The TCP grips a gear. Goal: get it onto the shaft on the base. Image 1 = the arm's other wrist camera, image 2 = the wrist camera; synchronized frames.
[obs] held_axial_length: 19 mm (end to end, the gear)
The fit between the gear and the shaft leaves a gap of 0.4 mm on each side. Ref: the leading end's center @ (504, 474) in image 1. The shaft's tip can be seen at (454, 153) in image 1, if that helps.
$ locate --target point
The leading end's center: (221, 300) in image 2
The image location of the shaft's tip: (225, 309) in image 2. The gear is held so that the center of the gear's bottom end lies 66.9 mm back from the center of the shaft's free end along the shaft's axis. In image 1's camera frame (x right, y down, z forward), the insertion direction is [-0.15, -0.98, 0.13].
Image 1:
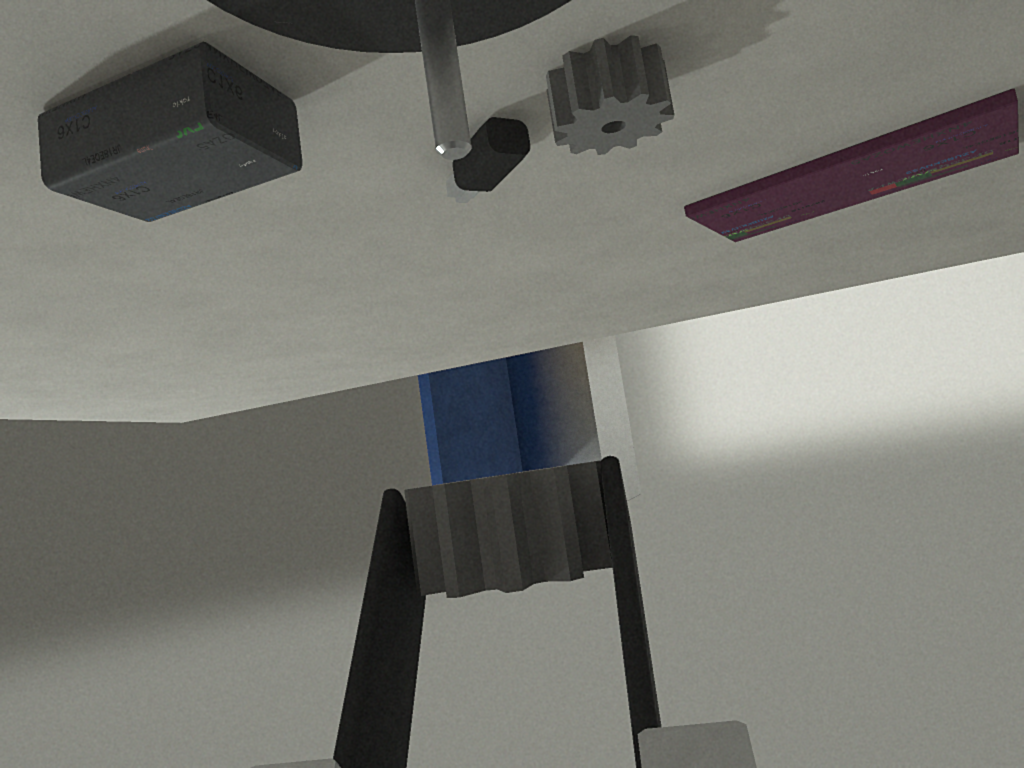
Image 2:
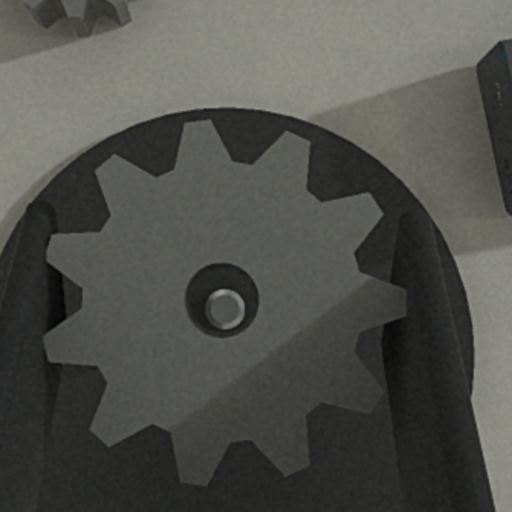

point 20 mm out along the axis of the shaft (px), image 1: (467, 246)
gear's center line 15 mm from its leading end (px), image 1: (515, 551)
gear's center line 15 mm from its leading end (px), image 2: (221, 300)
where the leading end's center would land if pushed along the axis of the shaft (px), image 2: (222, 302)
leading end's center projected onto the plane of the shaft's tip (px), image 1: (458, 155)
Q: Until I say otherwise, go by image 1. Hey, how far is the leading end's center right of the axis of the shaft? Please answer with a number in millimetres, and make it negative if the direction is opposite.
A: 0.7
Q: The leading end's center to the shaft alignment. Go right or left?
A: left
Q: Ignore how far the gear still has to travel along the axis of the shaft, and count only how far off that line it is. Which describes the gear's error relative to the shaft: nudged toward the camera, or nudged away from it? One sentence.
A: It's nudged away from the camera.
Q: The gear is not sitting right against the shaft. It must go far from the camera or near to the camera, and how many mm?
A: Near to the camera, by 1.2 mm.
